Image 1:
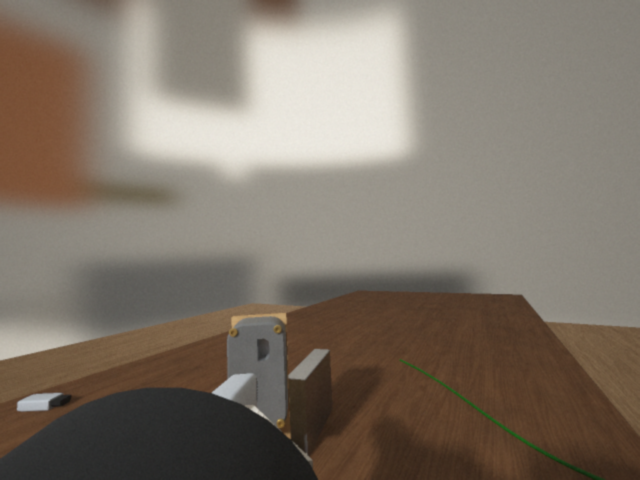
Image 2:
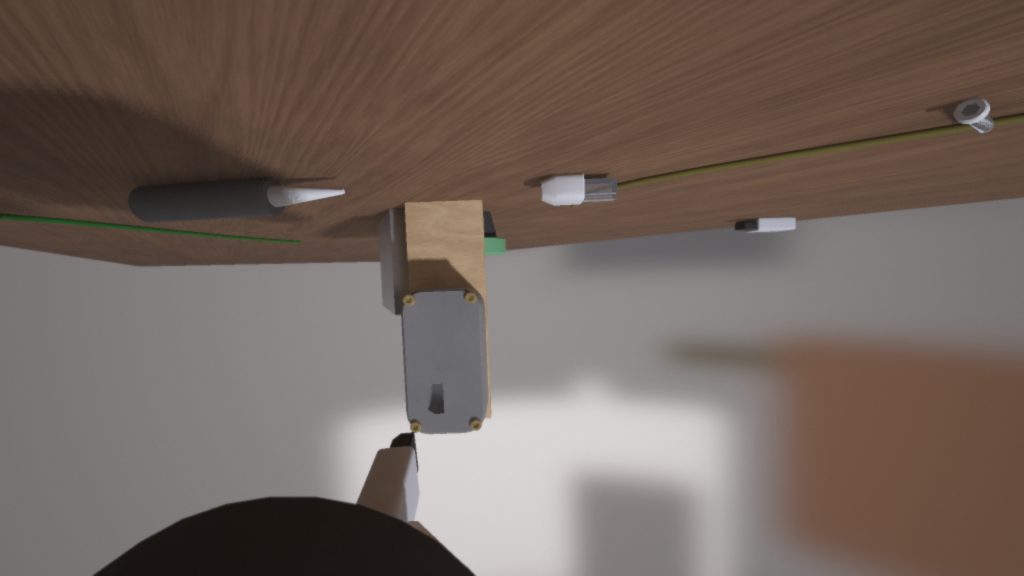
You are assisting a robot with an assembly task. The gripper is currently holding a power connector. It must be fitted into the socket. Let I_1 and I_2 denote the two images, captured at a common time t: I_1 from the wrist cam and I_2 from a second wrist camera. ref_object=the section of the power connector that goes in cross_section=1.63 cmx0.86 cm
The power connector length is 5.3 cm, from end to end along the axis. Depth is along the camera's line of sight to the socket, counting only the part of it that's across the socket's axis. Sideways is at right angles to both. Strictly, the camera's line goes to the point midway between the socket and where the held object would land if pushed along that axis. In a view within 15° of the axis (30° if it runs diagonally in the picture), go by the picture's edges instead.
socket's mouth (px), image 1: x=263, y=349
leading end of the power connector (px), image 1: x=249, y=390
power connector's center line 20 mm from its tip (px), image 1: x=239, y=402
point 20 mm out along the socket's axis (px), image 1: x=260, y=359
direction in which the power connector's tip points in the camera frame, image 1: [-0.02, 0.24, 0.97]
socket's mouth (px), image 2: x=435, y=398
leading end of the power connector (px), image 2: x=405, y=451
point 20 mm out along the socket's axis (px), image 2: x=427, y=412
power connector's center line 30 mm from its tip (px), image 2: x=387, y=511
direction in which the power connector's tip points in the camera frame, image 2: [-0.08, -0.22, 0.97]
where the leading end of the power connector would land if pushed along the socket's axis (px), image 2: x=437, y=396
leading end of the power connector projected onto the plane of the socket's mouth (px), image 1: x=261, y=351

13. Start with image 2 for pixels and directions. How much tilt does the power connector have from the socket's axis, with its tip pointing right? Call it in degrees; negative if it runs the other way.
-9

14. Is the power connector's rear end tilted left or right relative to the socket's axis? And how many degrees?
right, 9°

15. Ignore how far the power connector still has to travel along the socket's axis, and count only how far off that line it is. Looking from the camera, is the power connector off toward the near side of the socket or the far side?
Near side

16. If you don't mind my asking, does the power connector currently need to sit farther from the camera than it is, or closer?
farther

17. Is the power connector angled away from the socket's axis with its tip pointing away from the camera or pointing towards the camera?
towards

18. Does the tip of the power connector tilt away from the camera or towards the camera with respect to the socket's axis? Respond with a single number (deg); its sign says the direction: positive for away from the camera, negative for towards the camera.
-6
